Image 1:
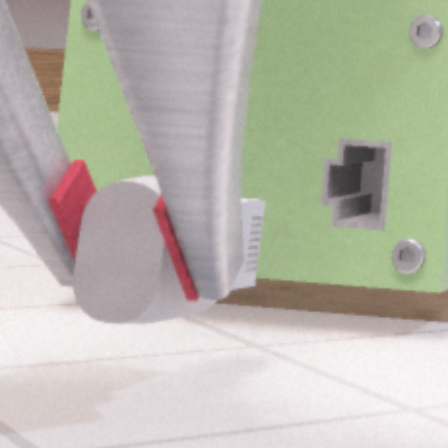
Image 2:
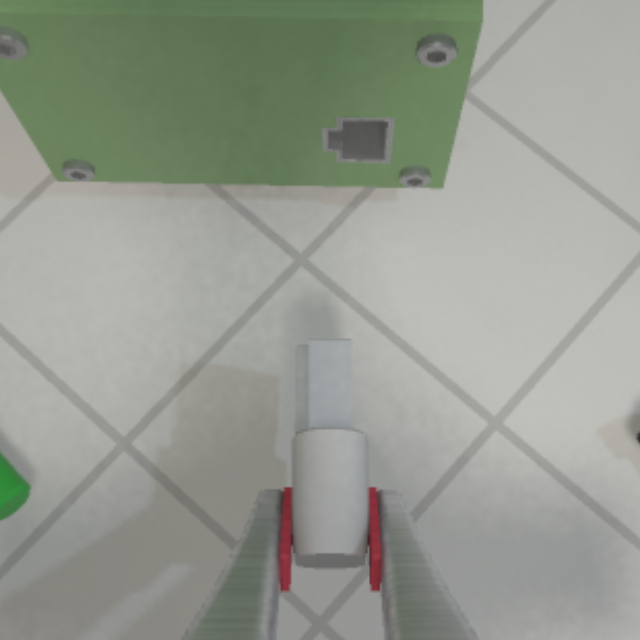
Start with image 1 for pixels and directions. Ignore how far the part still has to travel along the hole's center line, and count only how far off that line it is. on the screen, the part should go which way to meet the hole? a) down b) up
b
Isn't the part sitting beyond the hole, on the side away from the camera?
Yes
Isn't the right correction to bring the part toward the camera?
Yes
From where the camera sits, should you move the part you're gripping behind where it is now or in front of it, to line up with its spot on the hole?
In front
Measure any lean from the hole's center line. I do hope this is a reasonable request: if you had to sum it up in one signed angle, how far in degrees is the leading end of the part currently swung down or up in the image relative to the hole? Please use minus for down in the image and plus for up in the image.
-3.4°
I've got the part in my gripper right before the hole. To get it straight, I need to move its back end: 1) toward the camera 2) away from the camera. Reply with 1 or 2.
2
